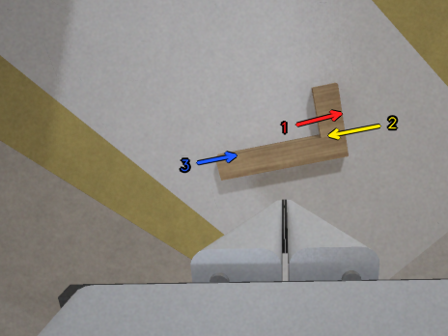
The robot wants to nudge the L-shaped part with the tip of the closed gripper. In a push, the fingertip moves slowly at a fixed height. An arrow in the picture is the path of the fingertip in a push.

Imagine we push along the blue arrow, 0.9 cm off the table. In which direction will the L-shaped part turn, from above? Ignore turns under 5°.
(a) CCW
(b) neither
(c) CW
b
